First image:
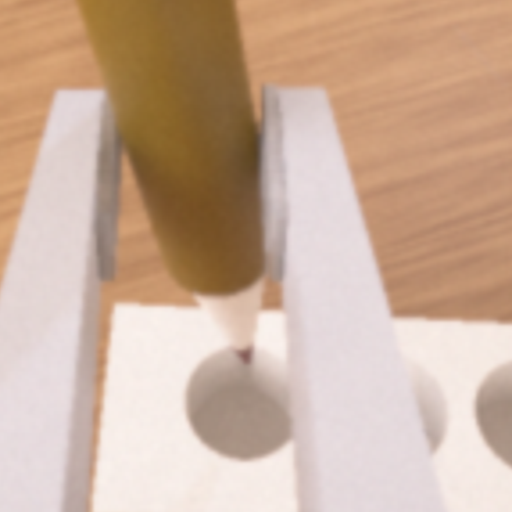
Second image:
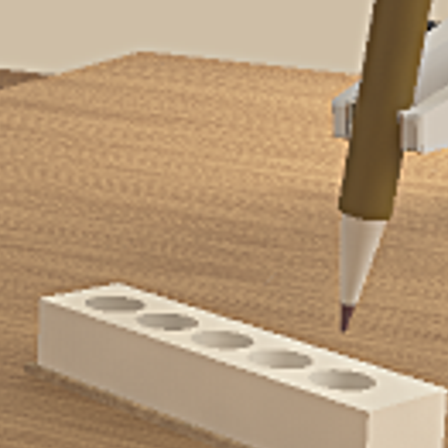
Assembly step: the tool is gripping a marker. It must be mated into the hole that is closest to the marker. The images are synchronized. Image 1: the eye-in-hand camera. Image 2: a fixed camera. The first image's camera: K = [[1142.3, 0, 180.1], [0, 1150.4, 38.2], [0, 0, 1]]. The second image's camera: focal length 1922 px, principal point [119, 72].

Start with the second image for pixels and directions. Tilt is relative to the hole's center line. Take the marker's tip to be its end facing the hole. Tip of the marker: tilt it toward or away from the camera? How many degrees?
Toward, 5°

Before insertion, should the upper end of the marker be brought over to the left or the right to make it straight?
left

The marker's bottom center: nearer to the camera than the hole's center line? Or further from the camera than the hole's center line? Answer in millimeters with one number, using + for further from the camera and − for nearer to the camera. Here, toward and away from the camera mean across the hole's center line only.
-0.5

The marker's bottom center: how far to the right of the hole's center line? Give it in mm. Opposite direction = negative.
-0.9
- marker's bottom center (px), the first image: [247, 360]
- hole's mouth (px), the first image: [243, 400]
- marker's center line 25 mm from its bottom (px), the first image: [231, 298]
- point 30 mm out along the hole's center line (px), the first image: [247, 334]
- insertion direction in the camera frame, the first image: [0.02, 0.64, 0.77]
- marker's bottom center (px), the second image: [342, 332]
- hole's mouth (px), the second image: [342, 380]
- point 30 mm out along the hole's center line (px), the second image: [348, 294]
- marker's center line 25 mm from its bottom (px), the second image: [355, 263]
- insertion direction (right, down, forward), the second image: [-0.05, 0.99, 0.15]
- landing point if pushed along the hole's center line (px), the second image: [339, 380]
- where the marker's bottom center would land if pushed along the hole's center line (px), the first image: [245, 396]

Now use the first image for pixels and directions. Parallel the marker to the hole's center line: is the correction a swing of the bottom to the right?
no
